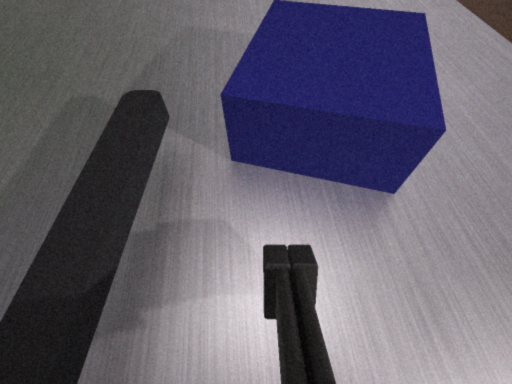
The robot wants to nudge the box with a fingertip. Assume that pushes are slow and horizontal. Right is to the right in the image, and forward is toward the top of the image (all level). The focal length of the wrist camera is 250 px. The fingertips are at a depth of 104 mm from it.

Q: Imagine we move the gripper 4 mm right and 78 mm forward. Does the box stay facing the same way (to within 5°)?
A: No

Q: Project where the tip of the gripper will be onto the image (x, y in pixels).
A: (284, 136)

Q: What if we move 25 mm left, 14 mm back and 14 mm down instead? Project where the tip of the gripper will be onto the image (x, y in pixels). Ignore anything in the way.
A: (227, 312)
